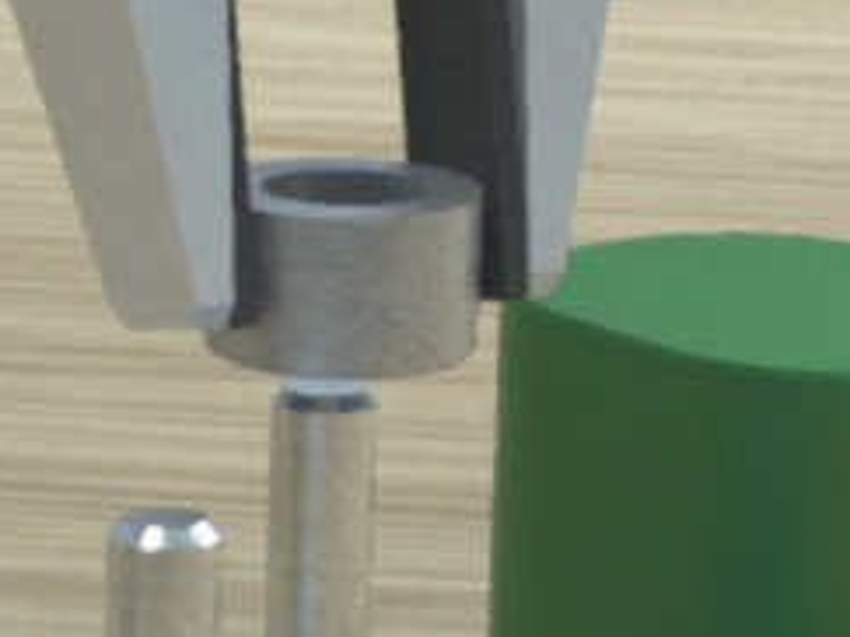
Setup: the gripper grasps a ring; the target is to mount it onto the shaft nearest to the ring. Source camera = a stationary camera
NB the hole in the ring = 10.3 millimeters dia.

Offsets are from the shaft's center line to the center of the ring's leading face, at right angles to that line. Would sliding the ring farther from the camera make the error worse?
No
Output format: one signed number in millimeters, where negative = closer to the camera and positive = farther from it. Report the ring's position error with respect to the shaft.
-1.4
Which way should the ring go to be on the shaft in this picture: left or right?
left
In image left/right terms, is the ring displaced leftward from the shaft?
No
